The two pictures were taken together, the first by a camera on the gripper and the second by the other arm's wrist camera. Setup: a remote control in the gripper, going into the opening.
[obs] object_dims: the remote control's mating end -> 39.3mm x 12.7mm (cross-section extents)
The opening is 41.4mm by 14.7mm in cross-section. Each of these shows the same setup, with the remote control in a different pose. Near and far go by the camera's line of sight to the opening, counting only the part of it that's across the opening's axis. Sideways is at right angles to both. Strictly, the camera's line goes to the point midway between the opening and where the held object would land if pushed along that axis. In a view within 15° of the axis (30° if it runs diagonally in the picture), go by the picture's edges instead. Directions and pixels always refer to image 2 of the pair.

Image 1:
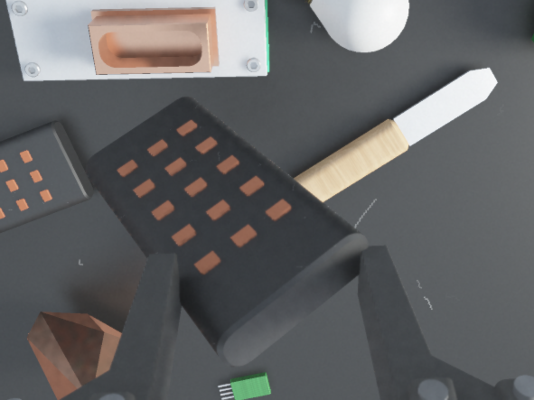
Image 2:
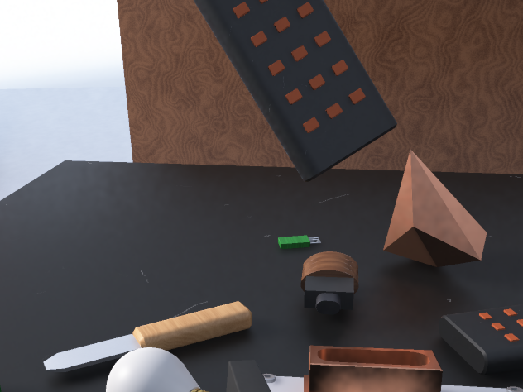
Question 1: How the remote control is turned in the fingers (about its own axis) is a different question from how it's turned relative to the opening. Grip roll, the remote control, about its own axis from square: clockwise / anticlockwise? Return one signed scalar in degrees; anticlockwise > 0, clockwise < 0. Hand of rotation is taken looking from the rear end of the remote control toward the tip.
20.5
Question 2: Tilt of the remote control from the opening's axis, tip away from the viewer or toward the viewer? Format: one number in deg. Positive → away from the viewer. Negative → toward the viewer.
-1.1
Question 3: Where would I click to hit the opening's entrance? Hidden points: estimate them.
(372, 356)
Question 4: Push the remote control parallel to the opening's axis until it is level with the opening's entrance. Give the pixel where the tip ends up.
(342, 350)
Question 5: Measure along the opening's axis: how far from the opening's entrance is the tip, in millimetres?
78 mm

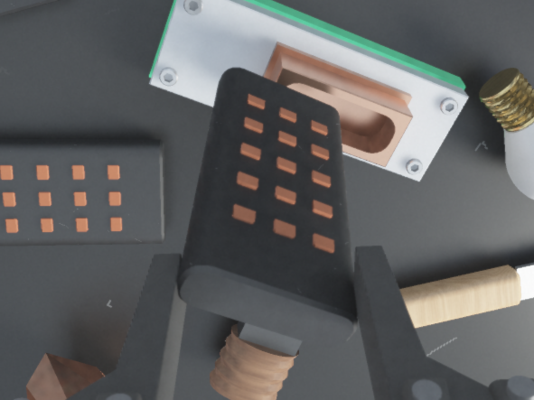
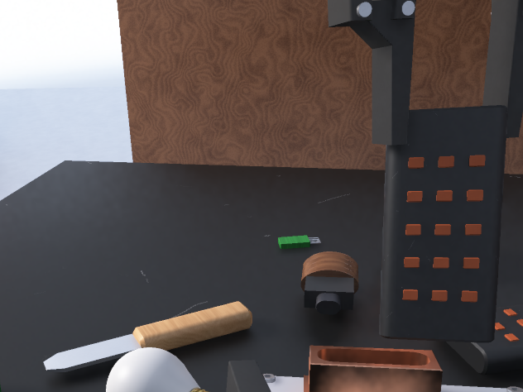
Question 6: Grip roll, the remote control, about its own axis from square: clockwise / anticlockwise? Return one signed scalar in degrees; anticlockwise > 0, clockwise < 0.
-25.9
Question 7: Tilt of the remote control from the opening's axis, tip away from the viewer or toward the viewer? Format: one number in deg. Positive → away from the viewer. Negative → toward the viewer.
-9.1
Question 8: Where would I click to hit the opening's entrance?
(372, 356)
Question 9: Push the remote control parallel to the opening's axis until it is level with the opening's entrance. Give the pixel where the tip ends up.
(432, 361)
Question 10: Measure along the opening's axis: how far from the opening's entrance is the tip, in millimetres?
9 mm

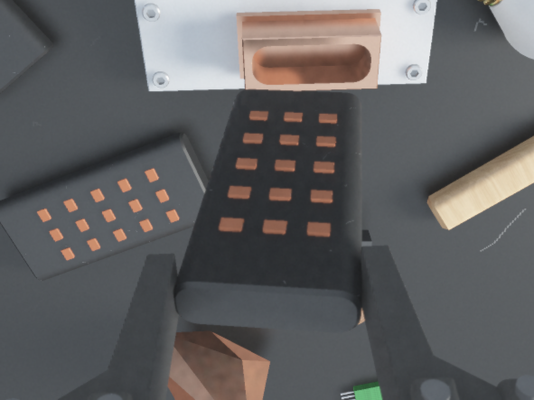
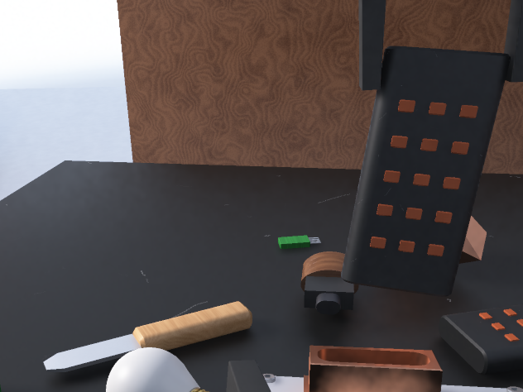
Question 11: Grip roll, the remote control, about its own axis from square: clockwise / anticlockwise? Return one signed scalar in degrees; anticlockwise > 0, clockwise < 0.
0.0
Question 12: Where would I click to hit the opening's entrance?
(372, 356)
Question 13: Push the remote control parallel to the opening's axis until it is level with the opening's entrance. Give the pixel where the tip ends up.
(389, 357)
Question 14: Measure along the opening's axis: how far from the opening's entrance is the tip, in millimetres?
29 mm
